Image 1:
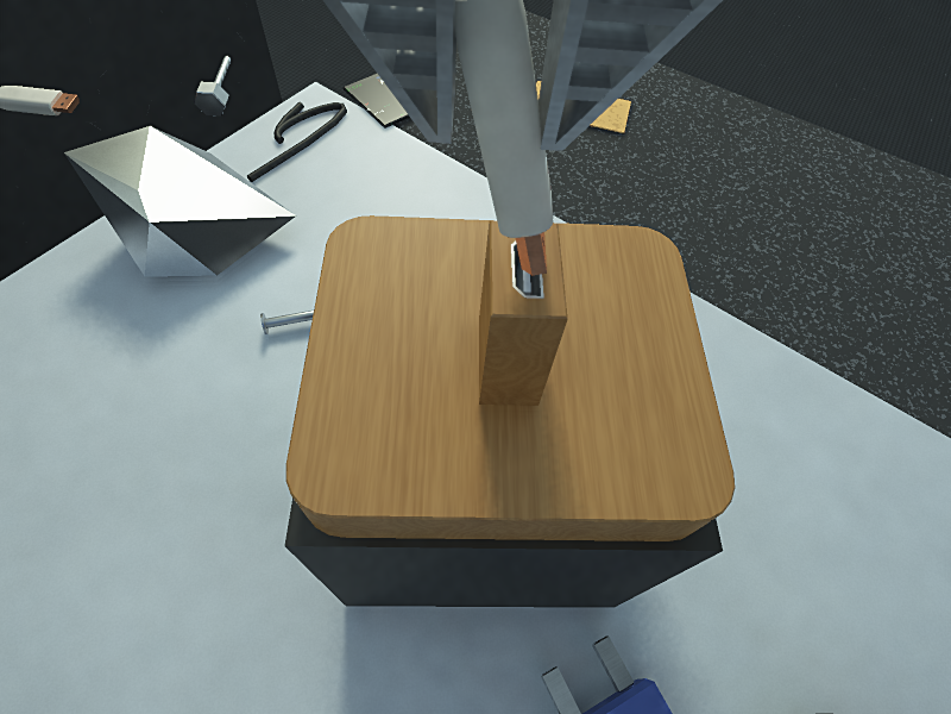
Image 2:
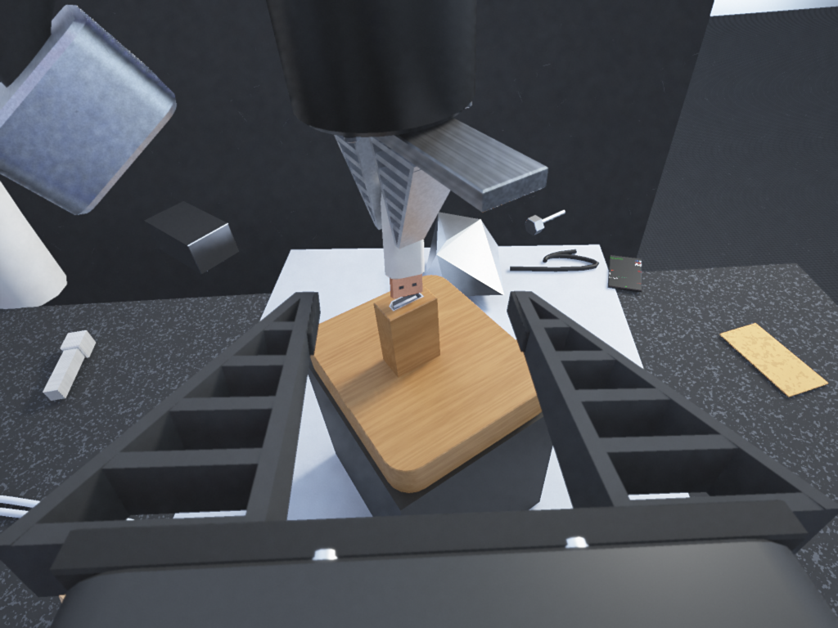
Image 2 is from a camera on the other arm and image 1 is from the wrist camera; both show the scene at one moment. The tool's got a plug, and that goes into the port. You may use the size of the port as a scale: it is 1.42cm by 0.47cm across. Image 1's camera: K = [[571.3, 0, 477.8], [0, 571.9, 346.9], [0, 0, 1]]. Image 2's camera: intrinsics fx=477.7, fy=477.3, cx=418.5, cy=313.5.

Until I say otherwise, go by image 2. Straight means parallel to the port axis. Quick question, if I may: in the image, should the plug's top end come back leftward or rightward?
It should come back 3.7° leftward.

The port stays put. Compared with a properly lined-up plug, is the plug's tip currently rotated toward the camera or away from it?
The tip is rotated 19.8° toward the camera.

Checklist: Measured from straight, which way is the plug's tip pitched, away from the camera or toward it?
The tip is pitched 19.8° toward the camera.

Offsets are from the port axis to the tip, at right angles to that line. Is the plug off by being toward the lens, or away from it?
Toward the lens, 0.7 mm.
